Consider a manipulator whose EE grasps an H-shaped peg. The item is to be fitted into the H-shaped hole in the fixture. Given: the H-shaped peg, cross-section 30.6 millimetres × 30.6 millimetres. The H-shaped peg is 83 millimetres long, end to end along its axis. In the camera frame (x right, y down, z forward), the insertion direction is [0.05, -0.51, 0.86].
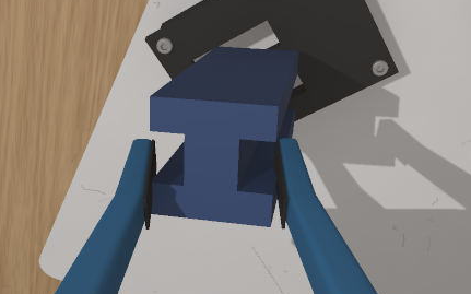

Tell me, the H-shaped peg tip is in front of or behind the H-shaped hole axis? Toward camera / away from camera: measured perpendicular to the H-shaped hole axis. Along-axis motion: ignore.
Behind
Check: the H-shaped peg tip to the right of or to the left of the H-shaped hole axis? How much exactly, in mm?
2 mm right
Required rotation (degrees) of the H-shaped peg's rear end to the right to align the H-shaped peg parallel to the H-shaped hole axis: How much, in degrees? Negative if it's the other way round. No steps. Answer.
8
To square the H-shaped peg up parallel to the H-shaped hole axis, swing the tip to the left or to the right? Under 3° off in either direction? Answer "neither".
Left
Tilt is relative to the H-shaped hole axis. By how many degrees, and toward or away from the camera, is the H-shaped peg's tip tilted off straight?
13 degrees, away from the camera.
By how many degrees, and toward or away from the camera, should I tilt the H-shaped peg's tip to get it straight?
13 degrees, toward the camera.
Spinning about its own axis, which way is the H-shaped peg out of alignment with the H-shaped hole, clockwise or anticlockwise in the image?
It's out clockwise.
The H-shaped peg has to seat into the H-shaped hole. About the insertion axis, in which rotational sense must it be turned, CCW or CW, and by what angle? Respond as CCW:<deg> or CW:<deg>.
CCW:31
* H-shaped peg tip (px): [255, 89]
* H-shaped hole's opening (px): [249, 76]
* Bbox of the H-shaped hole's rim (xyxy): [194, 24, 303, 123]
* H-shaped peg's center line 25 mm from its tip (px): [245, 105]
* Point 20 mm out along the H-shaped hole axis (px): [249, 99]
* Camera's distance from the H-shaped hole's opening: 22.3 cm
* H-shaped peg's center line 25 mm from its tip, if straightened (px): [255, 121]
